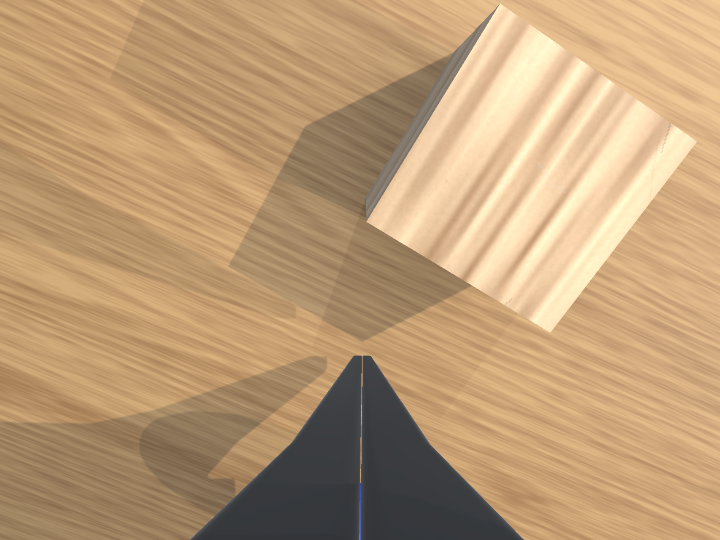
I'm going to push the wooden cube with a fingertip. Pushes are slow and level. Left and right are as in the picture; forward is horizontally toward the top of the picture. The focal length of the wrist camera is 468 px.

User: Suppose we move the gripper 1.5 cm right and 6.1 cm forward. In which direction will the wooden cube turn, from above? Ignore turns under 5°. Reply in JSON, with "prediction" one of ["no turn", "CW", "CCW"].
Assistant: {"prediction": "CW"}
